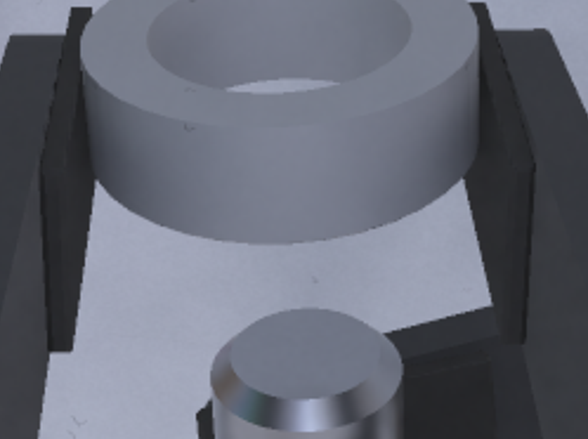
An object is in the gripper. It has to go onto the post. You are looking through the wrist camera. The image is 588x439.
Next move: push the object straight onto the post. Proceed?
Yes. It's lined up and straight, so guide it straight on.
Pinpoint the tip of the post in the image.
(305, 352)
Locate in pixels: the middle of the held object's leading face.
(284, 139)
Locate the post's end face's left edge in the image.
(230, 356)
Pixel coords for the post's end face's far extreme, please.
(302, 308)
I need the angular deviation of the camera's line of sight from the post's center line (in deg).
54
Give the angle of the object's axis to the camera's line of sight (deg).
61
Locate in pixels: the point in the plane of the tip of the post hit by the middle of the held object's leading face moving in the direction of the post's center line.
(295, 348)
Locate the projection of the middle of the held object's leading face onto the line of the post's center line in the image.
(294, 142)
